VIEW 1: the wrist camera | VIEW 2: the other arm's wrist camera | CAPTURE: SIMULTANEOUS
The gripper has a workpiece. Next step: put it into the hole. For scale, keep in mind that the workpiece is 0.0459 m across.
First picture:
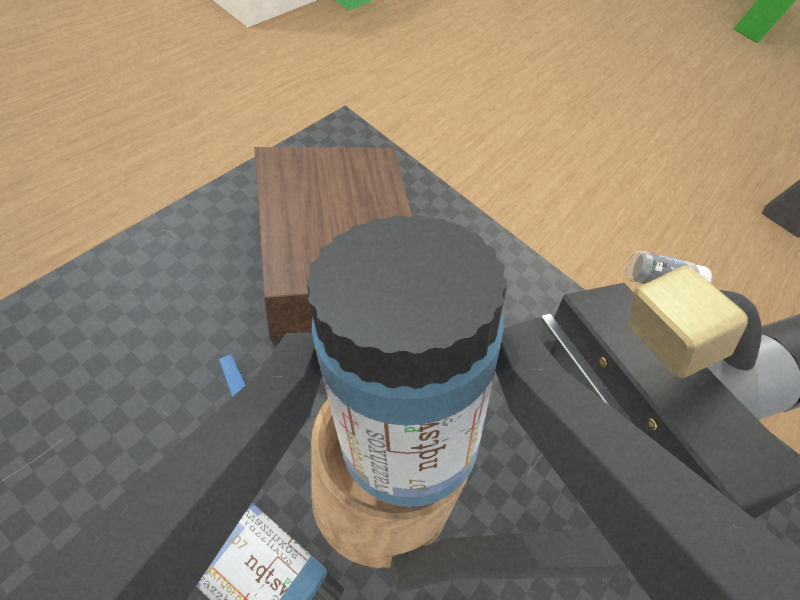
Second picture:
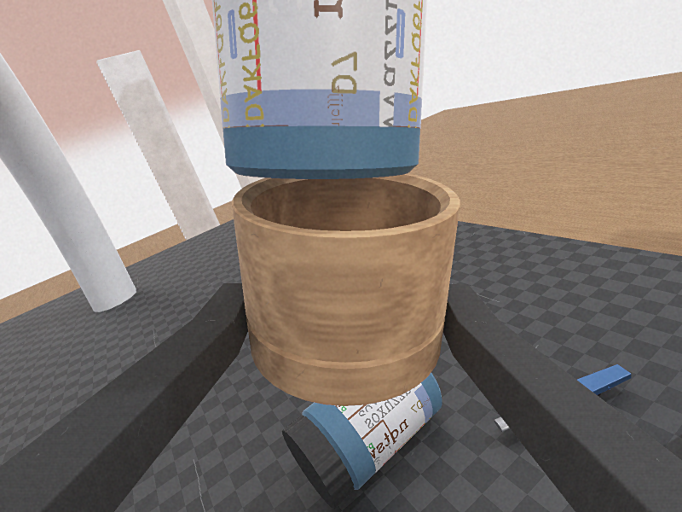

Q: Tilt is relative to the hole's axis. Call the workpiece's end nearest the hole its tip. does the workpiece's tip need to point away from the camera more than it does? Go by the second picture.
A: yes
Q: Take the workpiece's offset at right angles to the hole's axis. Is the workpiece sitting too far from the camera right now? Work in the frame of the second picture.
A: No
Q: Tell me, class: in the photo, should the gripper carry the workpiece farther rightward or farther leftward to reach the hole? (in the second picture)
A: It should carry it farther rightward.
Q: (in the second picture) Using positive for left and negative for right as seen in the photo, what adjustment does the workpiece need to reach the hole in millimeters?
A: -6 mm
